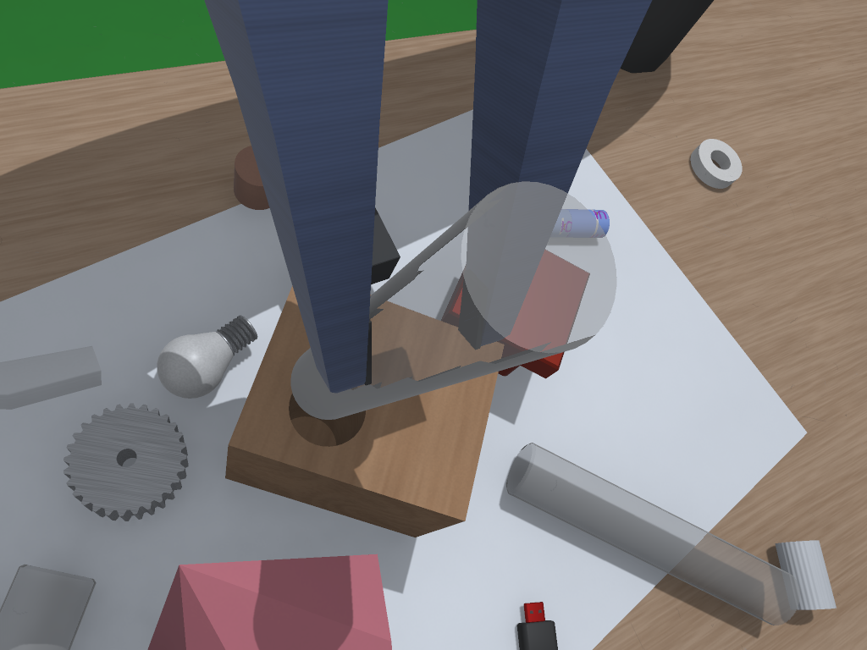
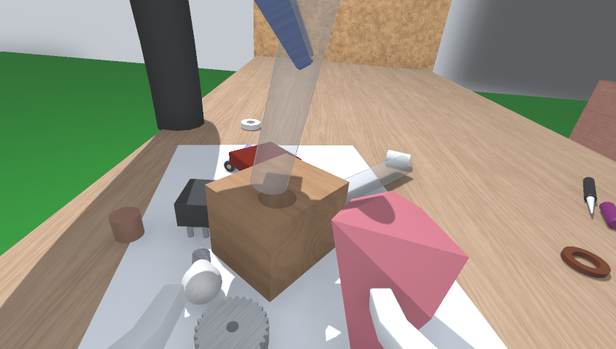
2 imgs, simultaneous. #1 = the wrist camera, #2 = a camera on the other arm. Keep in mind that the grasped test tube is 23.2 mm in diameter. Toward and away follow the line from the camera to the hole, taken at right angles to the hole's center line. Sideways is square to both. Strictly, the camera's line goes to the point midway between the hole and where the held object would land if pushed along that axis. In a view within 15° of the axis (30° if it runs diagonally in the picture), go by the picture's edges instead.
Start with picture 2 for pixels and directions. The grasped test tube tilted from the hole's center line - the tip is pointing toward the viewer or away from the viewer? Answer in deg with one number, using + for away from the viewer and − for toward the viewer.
1.3

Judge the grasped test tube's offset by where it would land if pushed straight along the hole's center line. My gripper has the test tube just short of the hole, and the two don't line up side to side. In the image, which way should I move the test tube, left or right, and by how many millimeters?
Right, 6 mm

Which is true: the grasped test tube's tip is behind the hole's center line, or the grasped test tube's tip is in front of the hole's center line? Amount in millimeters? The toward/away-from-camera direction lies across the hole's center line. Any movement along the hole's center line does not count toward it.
behind, 2 mm

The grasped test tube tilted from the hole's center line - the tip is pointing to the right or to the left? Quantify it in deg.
left, 10.9 degrees

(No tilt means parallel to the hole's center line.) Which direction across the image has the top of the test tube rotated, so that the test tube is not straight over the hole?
Right
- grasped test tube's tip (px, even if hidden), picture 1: (328, 382)
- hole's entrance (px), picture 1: (327, 408)
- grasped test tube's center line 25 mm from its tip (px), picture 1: (347, 371)
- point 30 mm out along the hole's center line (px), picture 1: (344, 380)
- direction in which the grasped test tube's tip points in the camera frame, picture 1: [-0.36, 0.20, 0.91]
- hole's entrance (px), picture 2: (277, 197)
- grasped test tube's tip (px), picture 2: (268, 185)
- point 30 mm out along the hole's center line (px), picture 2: (279, 154)
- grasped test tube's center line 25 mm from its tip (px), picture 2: (277, 149)
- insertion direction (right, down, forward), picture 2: [-0.08, 0.87, 0.48]
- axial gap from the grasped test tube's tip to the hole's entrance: 8 mm
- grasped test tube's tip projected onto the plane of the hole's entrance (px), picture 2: (268, 195)
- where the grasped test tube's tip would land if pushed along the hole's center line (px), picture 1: (324, 389)
